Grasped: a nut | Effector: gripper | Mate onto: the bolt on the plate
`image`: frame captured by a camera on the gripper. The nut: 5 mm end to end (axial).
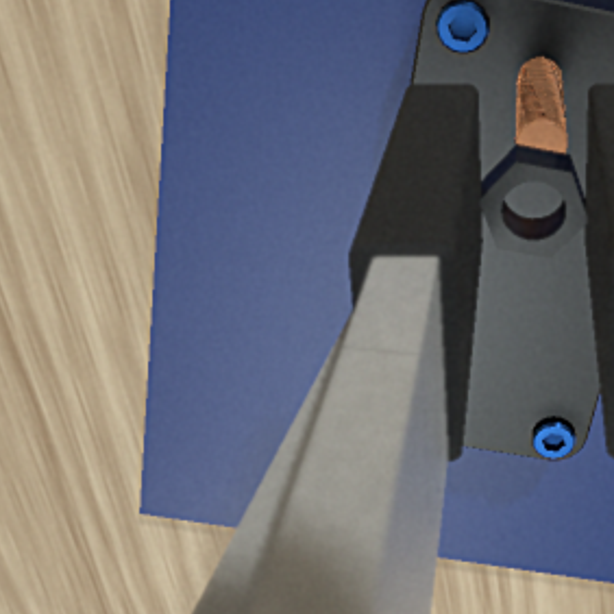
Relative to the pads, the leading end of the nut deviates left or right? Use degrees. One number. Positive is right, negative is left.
0.0
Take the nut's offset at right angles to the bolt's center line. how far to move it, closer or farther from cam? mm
closer, 1 mm
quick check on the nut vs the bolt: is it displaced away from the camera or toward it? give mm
away from the camera, 1 mm
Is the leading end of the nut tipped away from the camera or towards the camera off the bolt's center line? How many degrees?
0.0°
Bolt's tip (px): (541, 144)
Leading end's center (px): (533, 190)
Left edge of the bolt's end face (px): (515, 145)
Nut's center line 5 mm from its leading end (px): (533, 211)
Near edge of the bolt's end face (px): (541, 120)
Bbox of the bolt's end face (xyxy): [515, 120, 566, 168]
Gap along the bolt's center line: 10 mm
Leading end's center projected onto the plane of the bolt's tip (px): (533, 154)
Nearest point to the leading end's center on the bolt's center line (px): (542, 180)
